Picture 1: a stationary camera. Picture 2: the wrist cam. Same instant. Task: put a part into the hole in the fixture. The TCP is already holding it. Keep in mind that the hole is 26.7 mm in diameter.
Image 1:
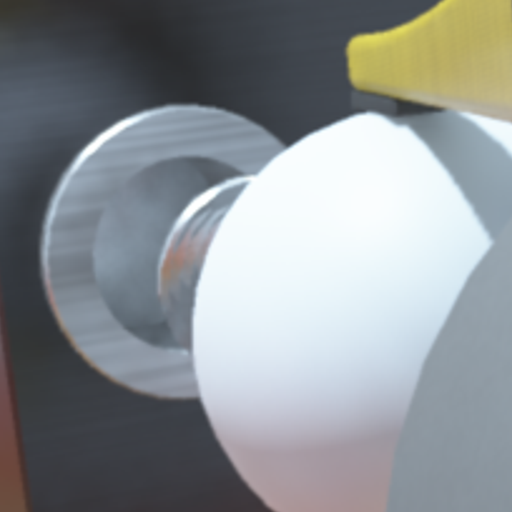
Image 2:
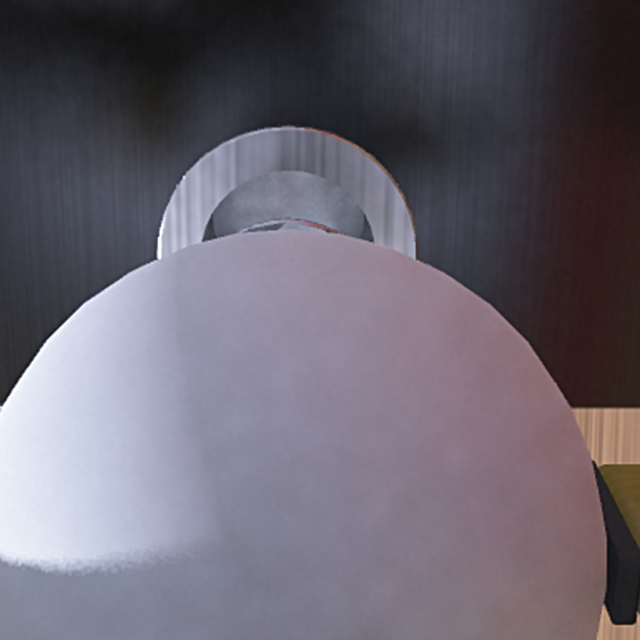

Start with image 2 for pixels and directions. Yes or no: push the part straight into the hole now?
Yes. It's lined up and straight, so push it straight in.
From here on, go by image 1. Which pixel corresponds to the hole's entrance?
(190, 255)
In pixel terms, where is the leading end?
(251, 276)
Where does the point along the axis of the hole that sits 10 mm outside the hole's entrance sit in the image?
(213, 263)
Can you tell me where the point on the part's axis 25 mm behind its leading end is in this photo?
(321, 301)
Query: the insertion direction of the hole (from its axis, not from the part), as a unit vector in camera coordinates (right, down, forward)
[-0.43, -0.19, 0.88]
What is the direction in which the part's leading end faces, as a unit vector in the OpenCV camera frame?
[-0.43, -0.20, 0.88]
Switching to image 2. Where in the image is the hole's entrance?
(288, 256)
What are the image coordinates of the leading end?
(287, 309)
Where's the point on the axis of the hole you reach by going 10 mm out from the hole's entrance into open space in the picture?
(288, 275)
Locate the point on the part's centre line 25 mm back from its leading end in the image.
(287, 384)
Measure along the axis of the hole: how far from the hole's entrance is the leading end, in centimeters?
2.5 cm
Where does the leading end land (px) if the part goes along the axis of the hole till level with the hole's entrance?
(288, 256)
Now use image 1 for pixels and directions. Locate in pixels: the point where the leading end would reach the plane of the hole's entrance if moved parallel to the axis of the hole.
(189, 255)
